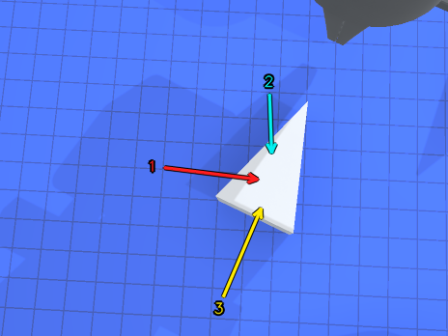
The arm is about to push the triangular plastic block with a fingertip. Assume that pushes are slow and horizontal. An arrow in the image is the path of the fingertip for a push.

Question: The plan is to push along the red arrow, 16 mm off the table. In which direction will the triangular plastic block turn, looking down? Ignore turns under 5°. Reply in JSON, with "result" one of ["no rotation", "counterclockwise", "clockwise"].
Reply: {"result": "counterclockwise"}
